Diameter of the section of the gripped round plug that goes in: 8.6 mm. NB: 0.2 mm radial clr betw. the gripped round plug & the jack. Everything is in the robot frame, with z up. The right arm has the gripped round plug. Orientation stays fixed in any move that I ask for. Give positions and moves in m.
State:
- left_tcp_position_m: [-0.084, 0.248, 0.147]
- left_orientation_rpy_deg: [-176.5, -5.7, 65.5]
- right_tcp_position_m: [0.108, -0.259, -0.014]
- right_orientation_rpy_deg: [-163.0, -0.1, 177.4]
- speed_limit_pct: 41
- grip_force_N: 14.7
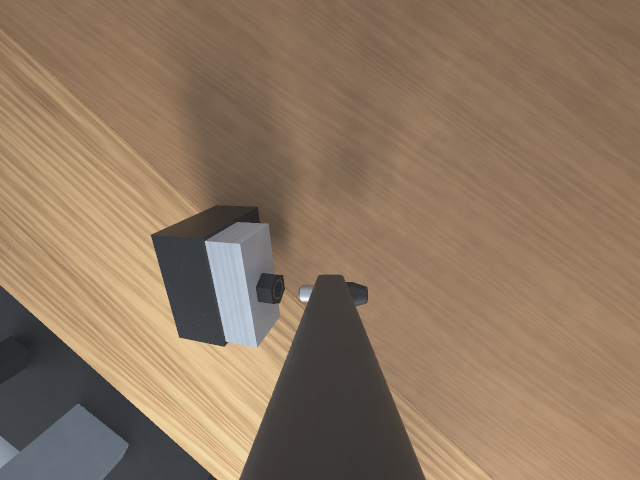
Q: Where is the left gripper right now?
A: [-0.084, 0.248, 0.147]
